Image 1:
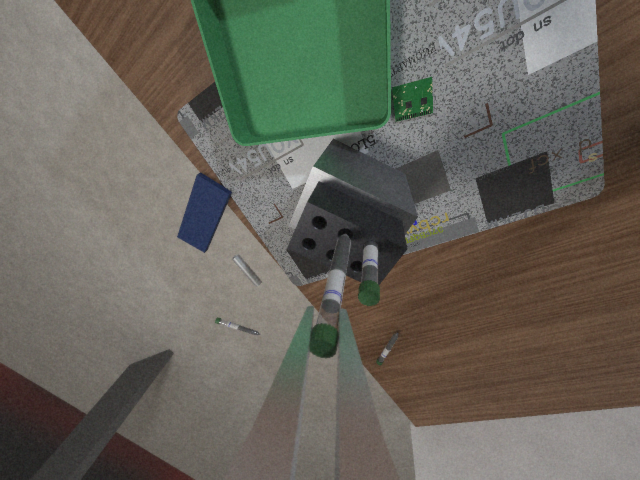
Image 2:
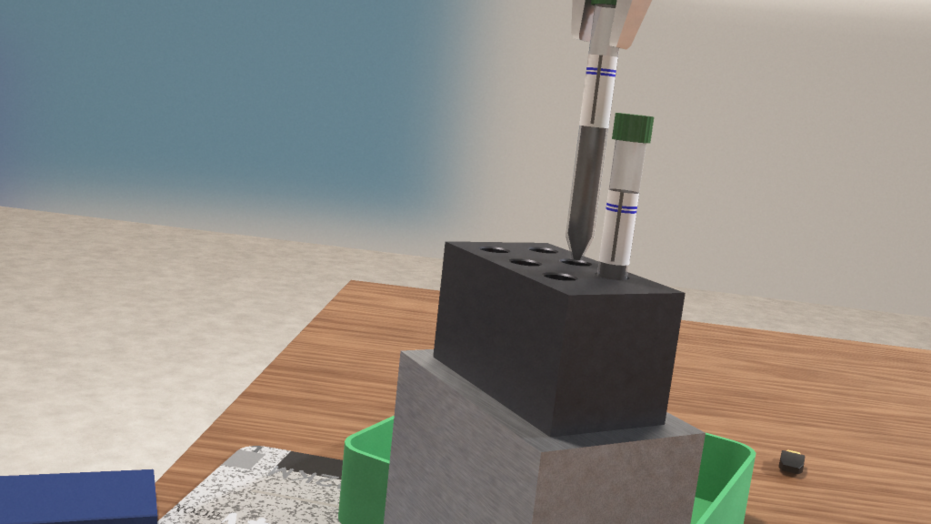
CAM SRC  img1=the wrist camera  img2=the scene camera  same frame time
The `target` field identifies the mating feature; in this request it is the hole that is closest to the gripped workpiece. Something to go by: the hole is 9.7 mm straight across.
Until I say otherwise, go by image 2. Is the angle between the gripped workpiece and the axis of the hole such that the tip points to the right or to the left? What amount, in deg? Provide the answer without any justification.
Right, 0.1°
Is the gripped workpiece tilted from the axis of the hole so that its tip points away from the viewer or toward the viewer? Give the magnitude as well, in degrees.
Toward, 0.1°
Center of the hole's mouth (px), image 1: [345, 235]
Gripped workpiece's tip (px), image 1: [345, 235]
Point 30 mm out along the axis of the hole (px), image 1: [339, 261]
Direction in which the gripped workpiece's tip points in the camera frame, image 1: [0.19, -0.52, 0.83]
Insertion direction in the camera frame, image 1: [0.19, -0.52, 0.83]
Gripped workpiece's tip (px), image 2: [576, 262]
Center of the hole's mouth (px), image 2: [575, 262]
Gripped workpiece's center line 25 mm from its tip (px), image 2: [586, 185]
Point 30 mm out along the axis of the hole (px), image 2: [587, 169]
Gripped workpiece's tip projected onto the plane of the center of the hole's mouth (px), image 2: [576, 262]
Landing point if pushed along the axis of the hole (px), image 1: [345, 235]
